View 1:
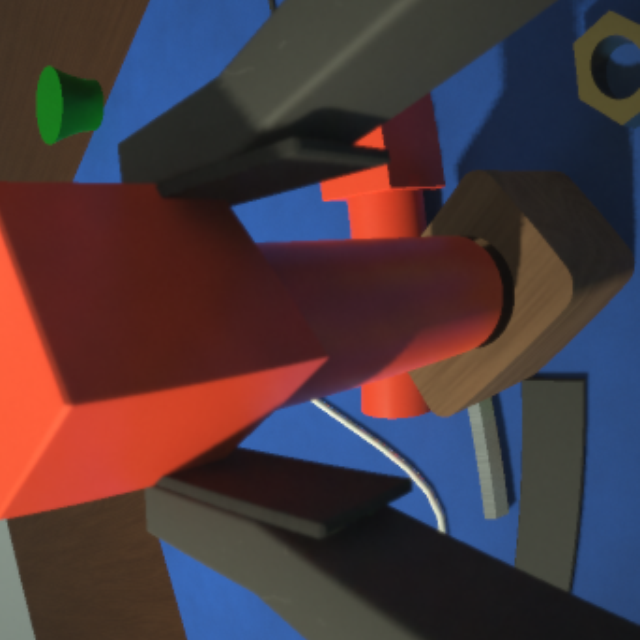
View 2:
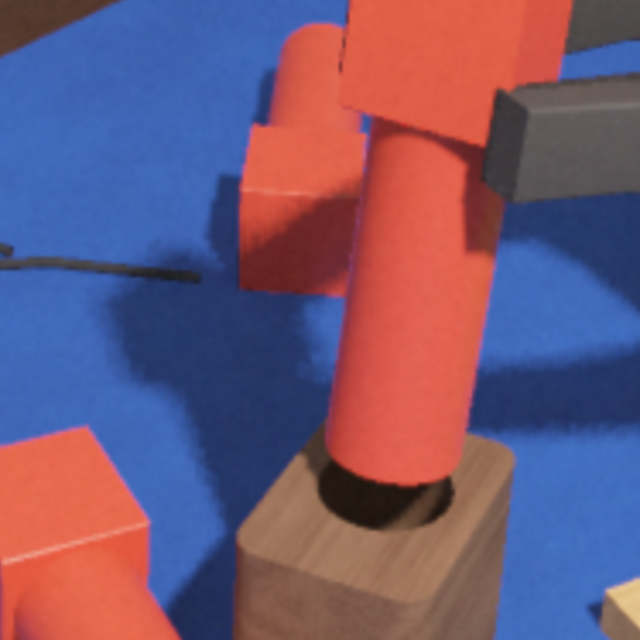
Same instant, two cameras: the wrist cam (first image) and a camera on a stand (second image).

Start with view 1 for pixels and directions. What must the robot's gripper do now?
Swing the held part's back end 6° farther from the camera, pivoting on its tip. Move the held part 1.5 mm farther from the camera. Then push it straight in.
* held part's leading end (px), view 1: (452, 294)
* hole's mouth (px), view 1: (468, 292)
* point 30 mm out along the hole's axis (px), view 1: (395, 310)
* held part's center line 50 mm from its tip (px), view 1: (320, 317)
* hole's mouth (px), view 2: (385, 488)
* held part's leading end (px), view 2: (393, 445)
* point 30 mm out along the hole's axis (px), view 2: (395, 362)
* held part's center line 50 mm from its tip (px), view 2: (429, 218)
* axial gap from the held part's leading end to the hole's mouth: 9.4 mm
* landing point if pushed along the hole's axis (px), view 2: (390, 484)
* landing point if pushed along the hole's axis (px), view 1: (472, 289)

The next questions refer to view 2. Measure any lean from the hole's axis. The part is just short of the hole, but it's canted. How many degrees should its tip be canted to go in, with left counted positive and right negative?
-4°

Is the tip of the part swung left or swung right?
It's swung left.
